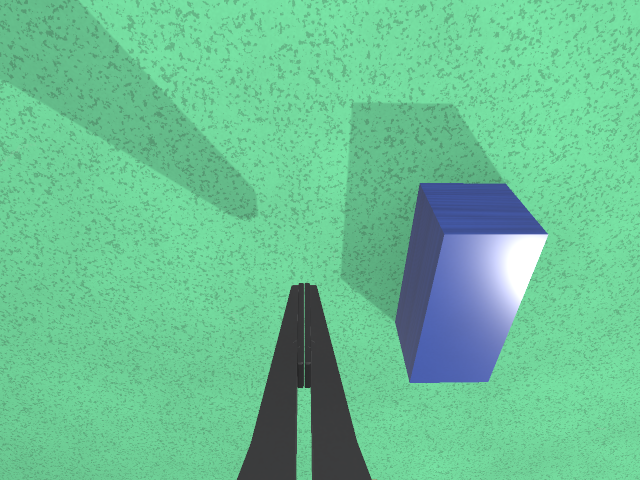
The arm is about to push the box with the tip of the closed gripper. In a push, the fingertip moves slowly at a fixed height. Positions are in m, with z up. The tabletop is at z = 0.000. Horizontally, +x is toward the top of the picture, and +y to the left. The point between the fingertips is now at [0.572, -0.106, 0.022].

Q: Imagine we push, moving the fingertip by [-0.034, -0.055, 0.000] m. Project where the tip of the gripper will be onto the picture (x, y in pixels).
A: [458, 361]

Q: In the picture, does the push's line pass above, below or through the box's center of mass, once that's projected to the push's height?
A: Below it

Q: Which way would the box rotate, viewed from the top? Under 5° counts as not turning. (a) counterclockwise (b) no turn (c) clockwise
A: a

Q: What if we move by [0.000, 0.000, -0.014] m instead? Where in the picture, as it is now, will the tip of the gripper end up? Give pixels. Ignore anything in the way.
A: [304, 265]

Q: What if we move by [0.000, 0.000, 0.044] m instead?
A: [304, 429]
